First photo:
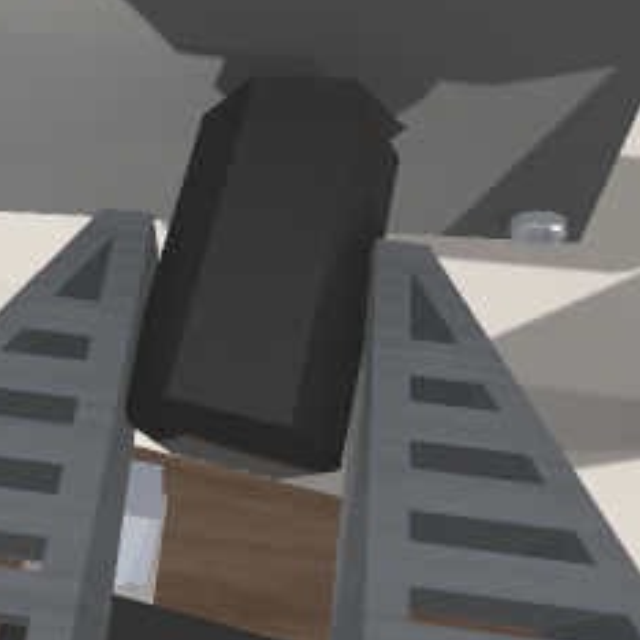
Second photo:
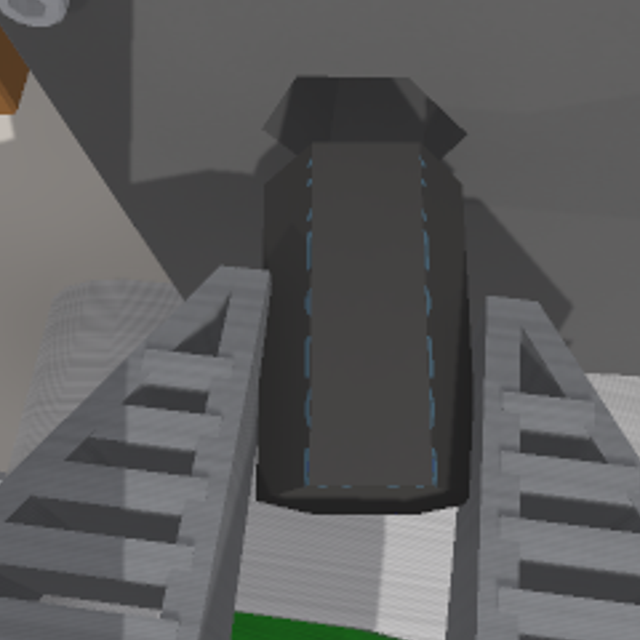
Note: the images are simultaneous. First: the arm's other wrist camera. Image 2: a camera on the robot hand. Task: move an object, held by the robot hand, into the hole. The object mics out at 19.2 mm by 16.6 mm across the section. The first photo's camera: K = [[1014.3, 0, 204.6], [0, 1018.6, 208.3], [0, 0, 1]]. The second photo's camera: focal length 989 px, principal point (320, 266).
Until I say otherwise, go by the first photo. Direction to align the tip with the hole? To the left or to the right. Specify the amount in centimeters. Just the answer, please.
0.0 cm
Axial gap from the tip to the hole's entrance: 0.4 cm
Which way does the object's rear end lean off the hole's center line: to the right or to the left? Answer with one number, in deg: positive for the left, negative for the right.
7
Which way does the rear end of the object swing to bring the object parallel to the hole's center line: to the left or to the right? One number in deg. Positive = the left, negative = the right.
-7
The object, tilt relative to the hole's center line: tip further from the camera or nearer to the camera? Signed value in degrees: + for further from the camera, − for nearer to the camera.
3
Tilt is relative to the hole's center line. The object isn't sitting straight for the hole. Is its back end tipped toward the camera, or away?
Toward
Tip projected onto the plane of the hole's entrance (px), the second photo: (367, 153)
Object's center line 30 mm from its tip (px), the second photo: (367, 497)
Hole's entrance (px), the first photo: (306, 124)
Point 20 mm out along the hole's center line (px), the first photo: (287, 312)
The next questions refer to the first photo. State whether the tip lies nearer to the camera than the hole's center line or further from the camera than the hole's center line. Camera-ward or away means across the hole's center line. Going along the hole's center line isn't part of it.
Nearer
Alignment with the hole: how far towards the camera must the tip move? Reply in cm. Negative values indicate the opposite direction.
-0.4
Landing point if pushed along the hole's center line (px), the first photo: (303, 104)
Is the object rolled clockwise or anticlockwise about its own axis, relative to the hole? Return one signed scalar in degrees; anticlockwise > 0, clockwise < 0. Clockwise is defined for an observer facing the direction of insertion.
-8
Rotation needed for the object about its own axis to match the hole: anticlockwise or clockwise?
Anticlockwise
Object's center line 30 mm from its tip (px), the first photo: (225, 437)
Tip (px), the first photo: (300, 136)
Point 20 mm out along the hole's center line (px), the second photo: (337, 325)
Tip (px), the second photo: (363, 184)
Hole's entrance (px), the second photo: (362, 131)
